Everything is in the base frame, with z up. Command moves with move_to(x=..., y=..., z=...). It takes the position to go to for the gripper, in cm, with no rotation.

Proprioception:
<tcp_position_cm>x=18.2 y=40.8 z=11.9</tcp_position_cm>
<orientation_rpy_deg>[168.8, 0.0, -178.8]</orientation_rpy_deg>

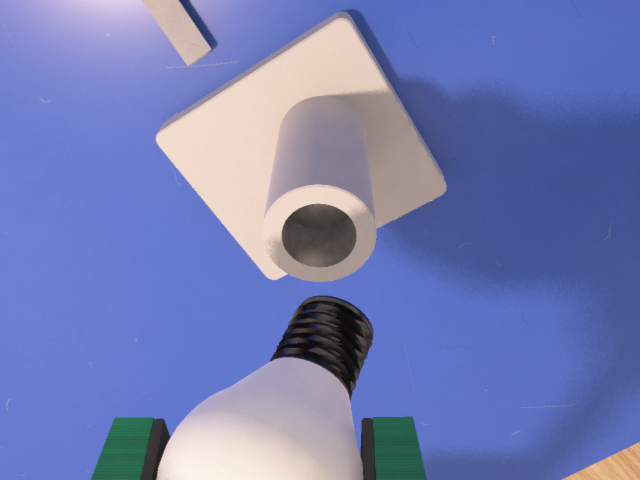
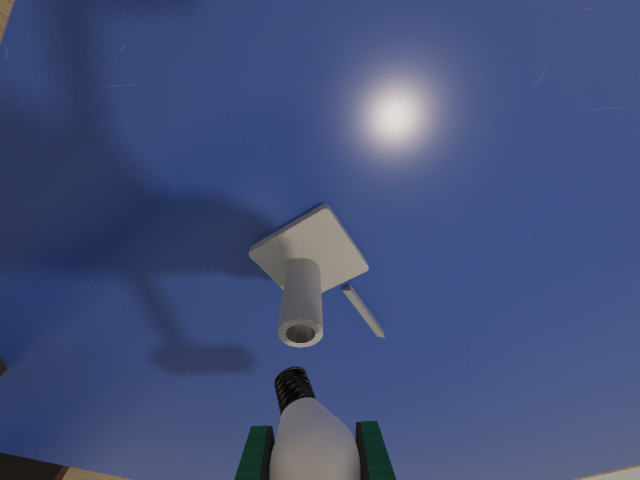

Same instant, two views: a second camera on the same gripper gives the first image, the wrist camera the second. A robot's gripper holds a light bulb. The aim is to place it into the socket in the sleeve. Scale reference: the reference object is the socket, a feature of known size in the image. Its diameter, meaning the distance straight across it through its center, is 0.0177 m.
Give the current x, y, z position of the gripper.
x=18.2 y=40.8 z=11.9
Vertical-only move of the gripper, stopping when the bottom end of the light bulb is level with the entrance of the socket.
move_to(x=18.2, y=40.8, z=9.1)
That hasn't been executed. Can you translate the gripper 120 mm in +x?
move_to(x=30.2, y=40.8, z=11.9)
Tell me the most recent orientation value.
[168.8, 0.0, -178.8]
